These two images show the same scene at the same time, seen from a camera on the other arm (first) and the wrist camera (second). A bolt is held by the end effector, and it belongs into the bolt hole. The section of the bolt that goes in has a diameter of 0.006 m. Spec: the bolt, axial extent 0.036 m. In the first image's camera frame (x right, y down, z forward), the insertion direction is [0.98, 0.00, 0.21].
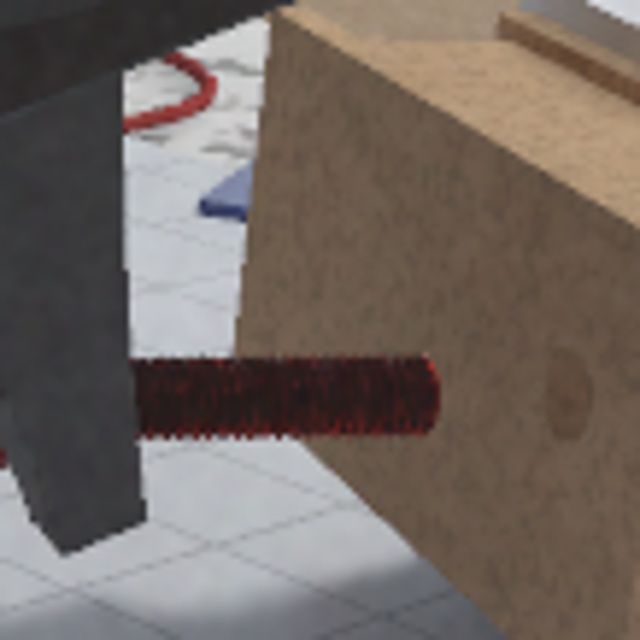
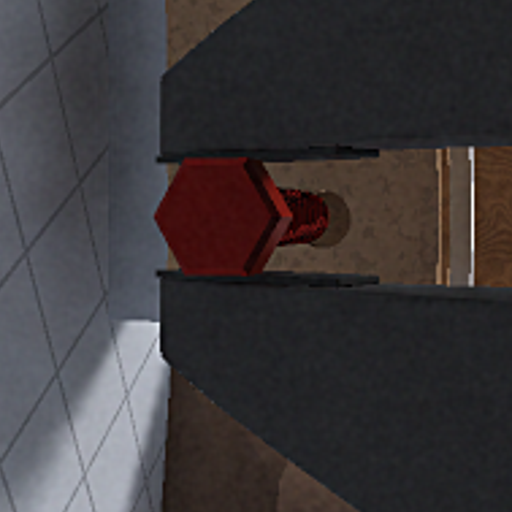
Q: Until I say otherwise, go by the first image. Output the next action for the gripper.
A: It's lined up and straight, so slide it straight in.
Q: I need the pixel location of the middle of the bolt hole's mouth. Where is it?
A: (566, 395)
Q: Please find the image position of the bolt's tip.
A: (424, 395)
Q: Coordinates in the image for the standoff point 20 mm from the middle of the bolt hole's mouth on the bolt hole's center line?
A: (304, 398)
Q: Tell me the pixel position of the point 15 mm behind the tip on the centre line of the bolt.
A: (224, 397)
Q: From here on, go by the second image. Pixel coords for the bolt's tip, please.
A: (305, 216)
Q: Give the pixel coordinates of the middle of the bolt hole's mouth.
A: (322, 219)
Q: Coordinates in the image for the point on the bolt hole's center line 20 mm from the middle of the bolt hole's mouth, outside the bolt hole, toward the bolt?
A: (287, 219)
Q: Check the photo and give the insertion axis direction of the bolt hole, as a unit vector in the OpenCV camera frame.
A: [0.43, 0.00, 0.90]
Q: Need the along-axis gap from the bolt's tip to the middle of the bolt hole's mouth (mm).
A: 10.8
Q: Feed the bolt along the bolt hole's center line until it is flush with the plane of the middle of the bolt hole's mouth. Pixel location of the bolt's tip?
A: (322, 216)
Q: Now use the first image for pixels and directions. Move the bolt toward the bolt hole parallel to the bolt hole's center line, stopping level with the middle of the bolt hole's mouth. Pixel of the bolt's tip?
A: (564, 393)
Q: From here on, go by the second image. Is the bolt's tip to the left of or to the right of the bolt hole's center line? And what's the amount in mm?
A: 0.0 mm
